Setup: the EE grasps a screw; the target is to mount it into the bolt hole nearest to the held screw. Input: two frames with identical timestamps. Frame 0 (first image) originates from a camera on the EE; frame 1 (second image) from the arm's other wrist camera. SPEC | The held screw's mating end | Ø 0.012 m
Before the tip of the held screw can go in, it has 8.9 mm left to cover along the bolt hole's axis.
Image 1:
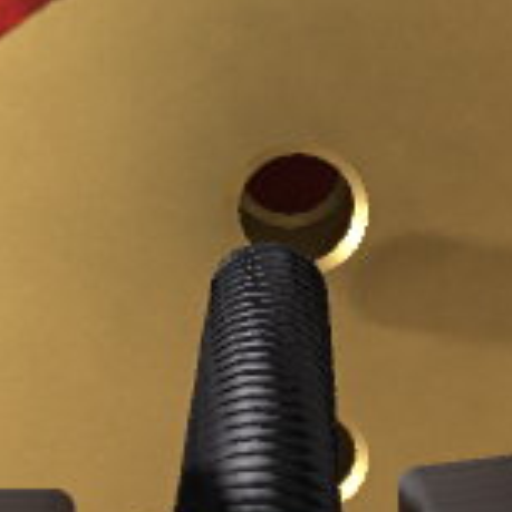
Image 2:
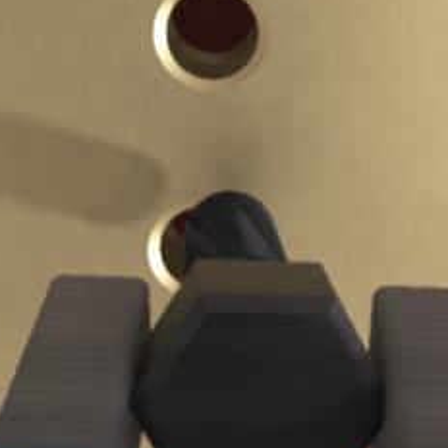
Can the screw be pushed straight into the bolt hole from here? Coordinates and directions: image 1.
No. Tilt the screw's tail end 3° right and 6° toward the camera, pivoting on its tip. Move the screw 4 mm right and 6 mm toward the camera. Then slide it straight in.
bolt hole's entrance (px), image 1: [297, 211]
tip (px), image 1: [268, 293]
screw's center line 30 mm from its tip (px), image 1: [261, 463]
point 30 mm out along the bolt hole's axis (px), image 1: [313, 312]
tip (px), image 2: [229, 233]
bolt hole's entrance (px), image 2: [203, 250]
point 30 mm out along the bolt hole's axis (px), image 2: [197, 341]
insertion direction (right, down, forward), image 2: [-0.04, -0.29, 0.95]
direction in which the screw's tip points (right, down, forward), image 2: [-0.09, -0.19, 0.98]
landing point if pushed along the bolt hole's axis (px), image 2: [229, 211]
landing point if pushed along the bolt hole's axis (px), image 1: [266, 264]
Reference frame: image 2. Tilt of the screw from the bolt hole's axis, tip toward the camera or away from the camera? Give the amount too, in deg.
away, 6°
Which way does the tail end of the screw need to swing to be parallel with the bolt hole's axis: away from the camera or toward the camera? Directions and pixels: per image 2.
away
